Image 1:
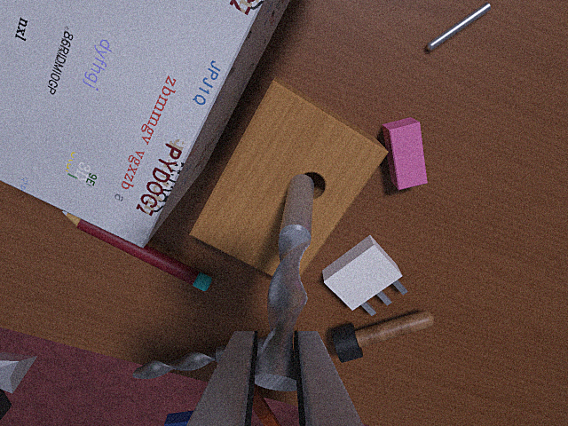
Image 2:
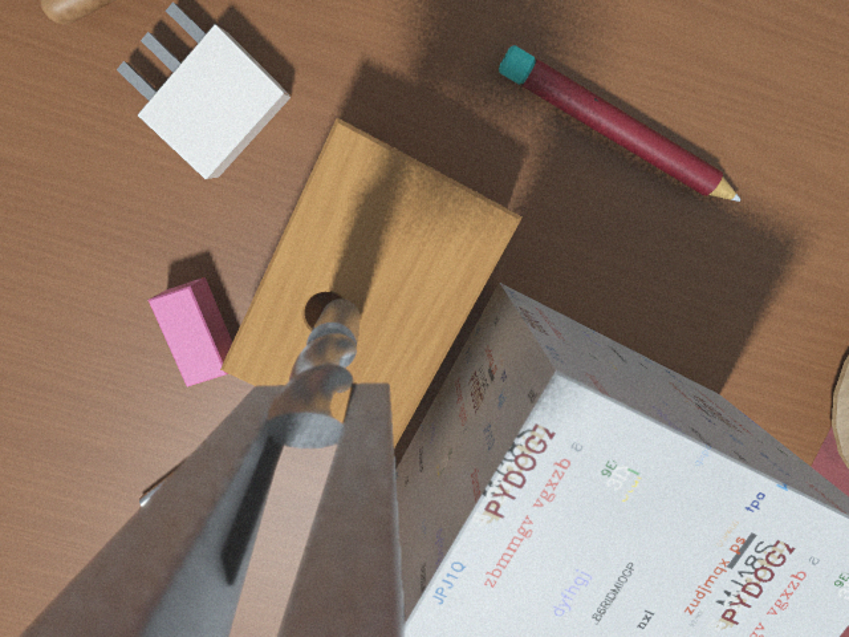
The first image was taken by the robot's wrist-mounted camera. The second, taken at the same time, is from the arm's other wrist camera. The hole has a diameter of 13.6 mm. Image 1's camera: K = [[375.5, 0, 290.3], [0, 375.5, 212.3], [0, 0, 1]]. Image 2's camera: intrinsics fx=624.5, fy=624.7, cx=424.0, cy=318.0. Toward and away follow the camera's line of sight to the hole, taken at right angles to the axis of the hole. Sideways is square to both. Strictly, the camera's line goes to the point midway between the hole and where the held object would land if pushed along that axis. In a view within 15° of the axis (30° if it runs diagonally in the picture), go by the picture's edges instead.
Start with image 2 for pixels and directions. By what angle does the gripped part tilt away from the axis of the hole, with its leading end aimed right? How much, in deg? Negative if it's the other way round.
-1
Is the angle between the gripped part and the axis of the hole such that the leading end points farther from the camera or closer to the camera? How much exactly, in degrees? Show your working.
Leading end at (341, 317)
50 mm back along its center line: (330, 350)
If it were straight, that would be at (315, 373)
The difference has a component of 26.8 px closer to the camera
At about 4.17 px/mm, that's 26.8 / 4.17 = 6.4 mm
Its rear end leans asin(6.4 / 50) = 7° that way, so its leading end points farther from the camera
=> Farther, 7°
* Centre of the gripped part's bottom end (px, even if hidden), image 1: (301, 184)
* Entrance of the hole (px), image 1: (311, 186)
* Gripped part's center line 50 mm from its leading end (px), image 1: (294, 243)
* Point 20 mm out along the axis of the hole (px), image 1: (313, 202)
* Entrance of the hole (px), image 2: (326, 313)
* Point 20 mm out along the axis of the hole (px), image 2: (316, 331)
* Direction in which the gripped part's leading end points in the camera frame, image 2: [-0.08, -0.15, 0.99]
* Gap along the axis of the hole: 0.8 mm
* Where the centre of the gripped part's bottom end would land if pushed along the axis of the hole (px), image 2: (341, 316)
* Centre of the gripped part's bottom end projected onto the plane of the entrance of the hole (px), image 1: (301, 184)
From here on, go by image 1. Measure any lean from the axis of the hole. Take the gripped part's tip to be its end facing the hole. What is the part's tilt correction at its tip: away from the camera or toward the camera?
The tip needs 5° away from the camera.
